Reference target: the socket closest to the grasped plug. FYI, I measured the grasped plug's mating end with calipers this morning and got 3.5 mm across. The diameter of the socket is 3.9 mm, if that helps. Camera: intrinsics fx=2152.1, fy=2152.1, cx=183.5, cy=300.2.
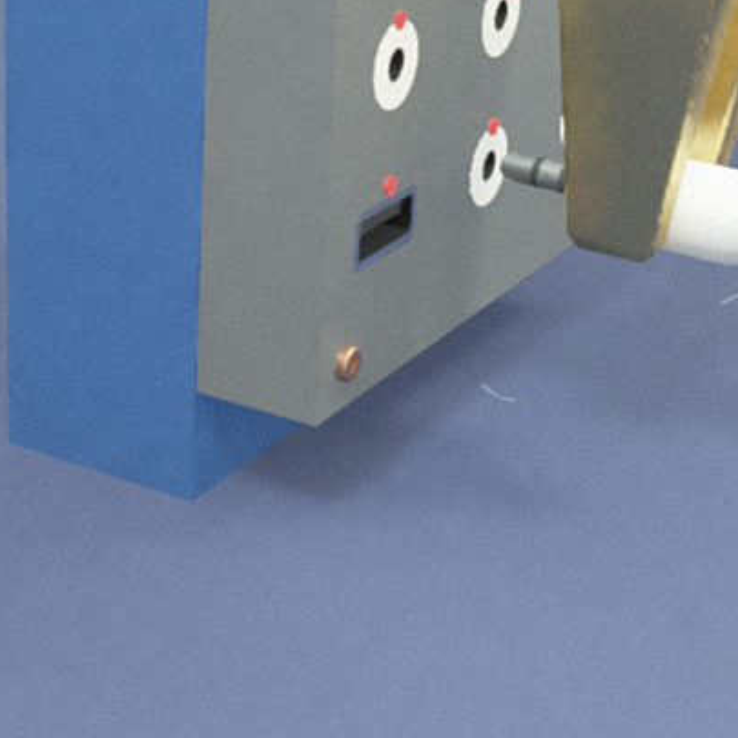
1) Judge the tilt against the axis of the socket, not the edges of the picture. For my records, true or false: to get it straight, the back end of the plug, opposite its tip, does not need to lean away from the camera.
False
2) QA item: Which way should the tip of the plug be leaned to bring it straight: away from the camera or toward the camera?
The tip should be leaned 2.7° toward the camera.
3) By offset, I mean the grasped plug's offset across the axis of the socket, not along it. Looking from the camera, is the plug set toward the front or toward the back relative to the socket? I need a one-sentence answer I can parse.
It is set toward the front.
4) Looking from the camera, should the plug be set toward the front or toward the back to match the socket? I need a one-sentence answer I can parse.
It should be set toward the back.
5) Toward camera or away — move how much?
2.0 mm away from the camera.
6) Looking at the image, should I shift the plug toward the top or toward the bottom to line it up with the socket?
Shift it toward the bottom of the image.
